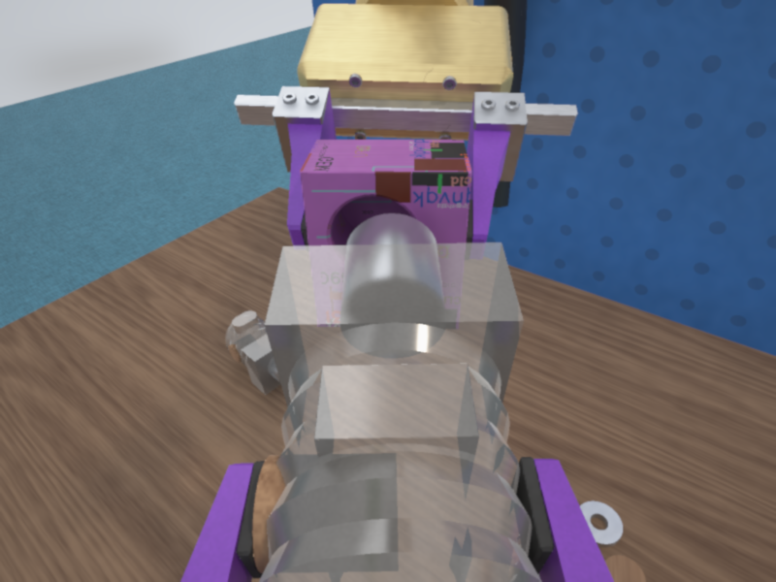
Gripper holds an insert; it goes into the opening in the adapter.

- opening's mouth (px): (373, 238)
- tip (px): (391, 249)
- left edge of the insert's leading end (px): (348, 246)
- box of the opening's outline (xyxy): [330, 197, 417, 275]
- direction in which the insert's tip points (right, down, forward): [-0.01, -0.69, 0.72]
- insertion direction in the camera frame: [0.05, -0.56, 0.83]
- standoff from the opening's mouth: 6 mm
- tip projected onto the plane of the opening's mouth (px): (392, 239)
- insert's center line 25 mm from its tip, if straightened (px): (387, 300)

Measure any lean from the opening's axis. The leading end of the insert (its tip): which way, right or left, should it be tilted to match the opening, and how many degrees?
Right, 4.1°

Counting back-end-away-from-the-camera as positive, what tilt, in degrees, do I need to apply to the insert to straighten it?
-9.3 degrees

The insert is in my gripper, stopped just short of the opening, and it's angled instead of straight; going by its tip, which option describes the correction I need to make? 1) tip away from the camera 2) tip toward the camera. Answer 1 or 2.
1
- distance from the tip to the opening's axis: 5 mm
